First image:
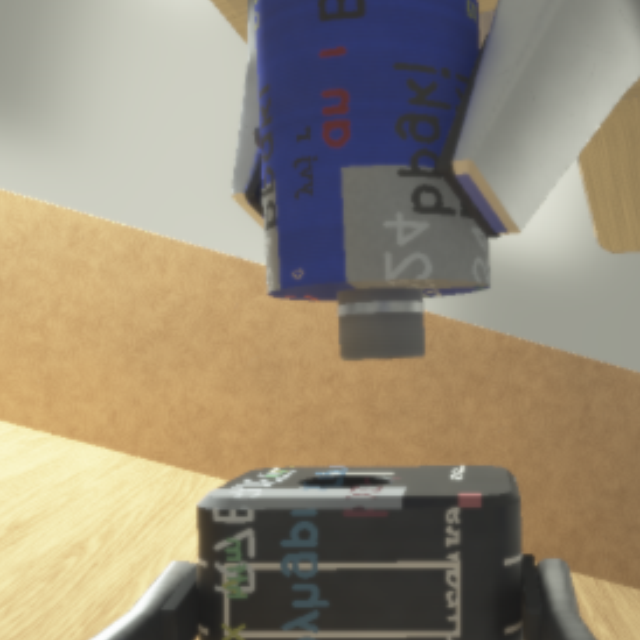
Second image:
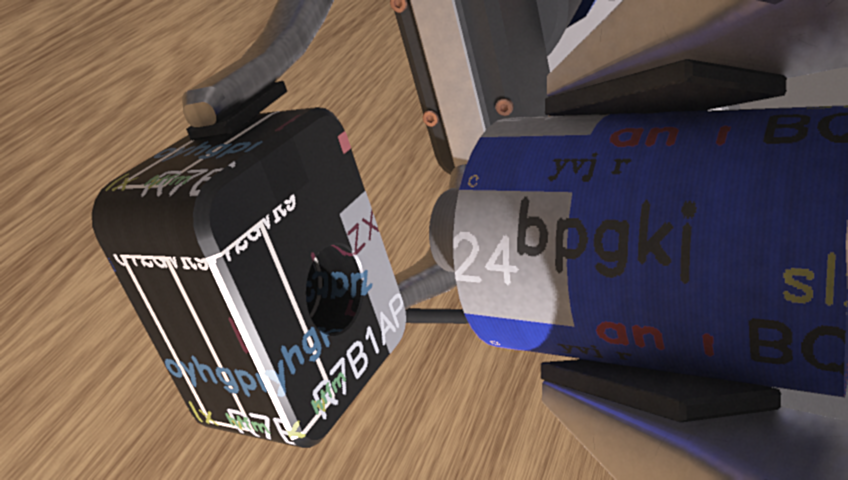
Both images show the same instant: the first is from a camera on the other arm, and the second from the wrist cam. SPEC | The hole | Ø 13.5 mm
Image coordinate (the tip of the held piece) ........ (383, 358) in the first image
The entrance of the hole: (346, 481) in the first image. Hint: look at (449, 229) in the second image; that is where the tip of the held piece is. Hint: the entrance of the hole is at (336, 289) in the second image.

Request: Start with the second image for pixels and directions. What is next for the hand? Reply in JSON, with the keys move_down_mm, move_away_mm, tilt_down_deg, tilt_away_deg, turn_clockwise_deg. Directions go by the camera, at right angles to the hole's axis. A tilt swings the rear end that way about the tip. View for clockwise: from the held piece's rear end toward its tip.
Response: {"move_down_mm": 9.3, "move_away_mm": -2.3, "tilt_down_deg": -2, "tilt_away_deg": 0, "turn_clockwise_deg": 0}
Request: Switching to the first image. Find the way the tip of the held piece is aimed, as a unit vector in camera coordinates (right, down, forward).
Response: [0.04, 1.00, 0.00]
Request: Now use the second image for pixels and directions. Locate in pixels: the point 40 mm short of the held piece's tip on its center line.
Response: (758, 246)
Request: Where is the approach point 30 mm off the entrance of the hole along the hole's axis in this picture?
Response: (519, 301)
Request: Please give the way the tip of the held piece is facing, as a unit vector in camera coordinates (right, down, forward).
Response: [-0.85, -0.05, 0.53]
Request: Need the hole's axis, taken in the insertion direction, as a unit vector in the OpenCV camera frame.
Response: [-0.85, -0.02, 0.53]
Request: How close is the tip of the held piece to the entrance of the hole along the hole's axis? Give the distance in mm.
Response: 18.0 mm
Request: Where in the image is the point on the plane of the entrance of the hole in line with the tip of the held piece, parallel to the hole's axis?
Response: (348, 228)
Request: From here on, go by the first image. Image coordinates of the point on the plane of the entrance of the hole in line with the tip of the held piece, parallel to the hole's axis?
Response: (384, 488)
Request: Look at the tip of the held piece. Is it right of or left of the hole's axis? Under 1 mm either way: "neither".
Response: Right
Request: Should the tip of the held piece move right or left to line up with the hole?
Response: Left
